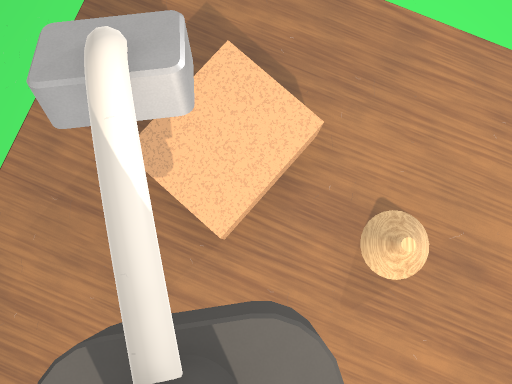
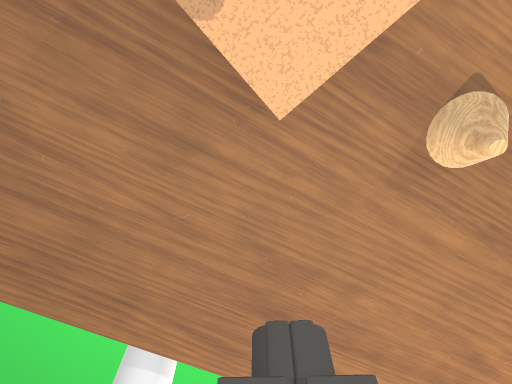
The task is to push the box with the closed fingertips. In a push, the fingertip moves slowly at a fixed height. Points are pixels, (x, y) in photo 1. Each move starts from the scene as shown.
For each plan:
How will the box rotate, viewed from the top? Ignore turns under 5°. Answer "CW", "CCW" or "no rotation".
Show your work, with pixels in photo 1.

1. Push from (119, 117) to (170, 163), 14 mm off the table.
Center of mass: (226, 143)
Looking along the push, its line passes 48 mm right of the center of mass.
Pushing on the right turns it counterclockwise.
Answer: CCW

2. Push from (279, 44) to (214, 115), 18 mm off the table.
Center of mass: (226, 143)
Looking along the push, its line passes 29 mm right of the center of mass.
Pushing on the right turns it counterclockwise.
Answer: CCW

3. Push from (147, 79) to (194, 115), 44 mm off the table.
Center of mass: (226, 143)
The line of the push goes through the center of mass.
That leaves almost no lever to turn it.
Answer: no rotation
